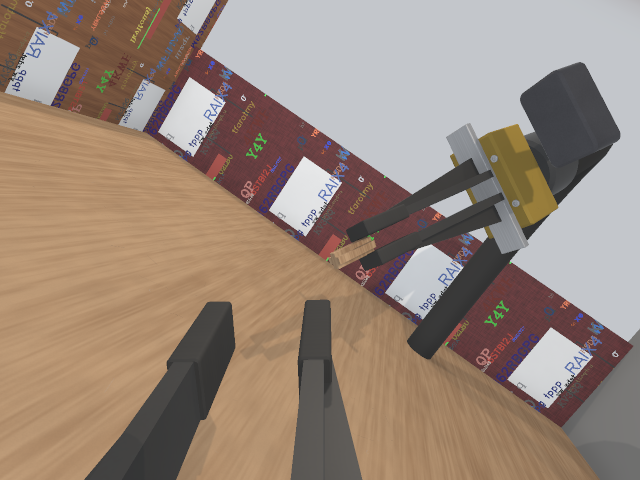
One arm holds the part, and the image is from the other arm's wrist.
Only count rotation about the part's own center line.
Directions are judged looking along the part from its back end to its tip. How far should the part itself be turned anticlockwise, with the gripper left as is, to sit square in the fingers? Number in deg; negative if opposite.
-14
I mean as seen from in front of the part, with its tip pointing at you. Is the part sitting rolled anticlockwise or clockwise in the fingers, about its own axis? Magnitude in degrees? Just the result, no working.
Clockwise, 14°
